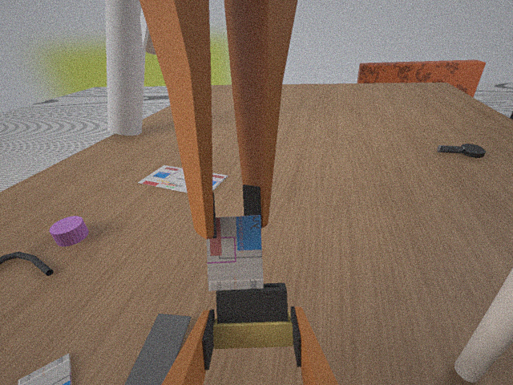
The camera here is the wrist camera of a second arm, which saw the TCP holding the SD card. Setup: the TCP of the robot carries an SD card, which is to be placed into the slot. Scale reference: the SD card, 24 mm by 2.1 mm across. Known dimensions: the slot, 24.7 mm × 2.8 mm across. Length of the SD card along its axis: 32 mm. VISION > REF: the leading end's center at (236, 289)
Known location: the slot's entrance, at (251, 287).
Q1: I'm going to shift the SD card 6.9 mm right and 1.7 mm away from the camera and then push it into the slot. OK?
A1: Yes. It's already straight, so go ahead.
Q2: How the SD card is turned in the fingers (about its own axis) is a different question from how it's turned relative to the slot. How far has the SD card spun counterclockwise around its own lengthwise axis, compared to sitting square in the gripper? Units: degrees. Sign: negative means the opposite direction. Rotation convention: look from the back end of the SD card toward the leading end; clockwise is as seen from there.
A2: -31
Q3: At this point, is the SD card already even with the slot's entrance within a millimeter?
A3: yes
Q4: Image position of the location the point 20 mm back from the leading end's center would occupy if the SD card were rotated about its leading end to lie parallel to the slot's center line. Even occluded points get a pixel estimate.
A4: (234, 243)
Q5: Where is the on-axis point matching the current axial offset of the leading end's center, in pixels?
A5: (251, 286)
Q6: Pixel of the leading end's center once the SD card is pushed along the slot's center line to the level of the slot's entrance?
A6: (236, 289)
